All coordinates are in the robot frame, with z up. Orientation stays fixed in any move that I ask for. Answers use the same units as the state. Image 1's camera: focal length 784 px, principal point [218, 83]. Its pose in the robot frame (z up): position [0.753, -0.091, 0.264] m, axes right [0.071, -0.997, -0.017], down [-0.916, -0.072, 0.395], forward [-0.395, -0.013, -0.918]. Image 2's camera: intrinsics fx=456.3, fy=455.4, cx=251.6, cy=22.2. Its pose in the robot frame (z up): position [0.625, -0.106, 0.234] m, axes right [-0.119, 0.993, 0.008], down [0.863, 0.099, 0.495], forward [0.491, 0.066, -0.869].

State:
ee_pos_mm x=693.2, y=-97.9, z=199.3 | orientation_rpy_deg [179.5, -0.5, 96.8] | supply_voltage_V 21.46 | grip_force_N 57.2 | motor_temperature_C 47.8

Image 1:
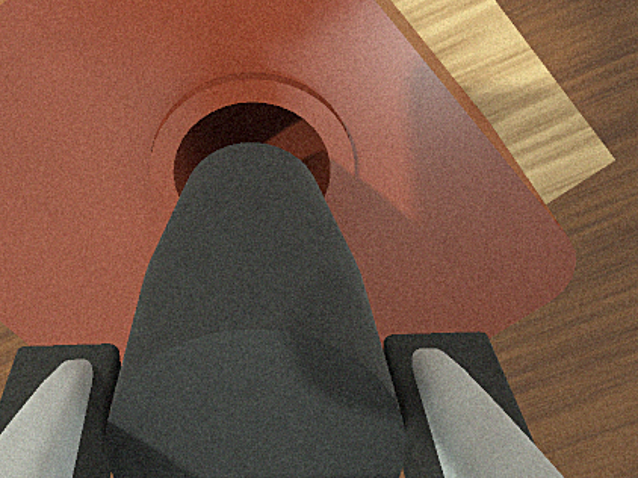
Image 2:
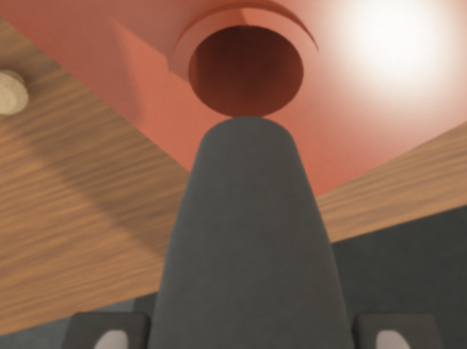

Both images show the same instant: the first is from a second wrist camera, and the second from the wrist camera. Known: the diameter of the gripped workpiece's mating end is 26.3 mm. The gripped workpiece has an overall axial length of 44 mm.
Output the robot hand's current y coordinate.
-97.9 mm

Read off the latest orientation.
[179.5, -0.5, 96.8]

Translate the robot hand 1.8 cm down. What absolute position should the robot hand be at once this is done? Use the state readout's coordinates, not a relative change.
x=693.2, y=-97.9, z=181.3

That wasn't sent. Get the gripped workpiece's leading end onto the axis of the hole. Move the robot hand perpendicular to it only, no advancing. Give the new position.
x=687.6, y=-98.9, z=199.3
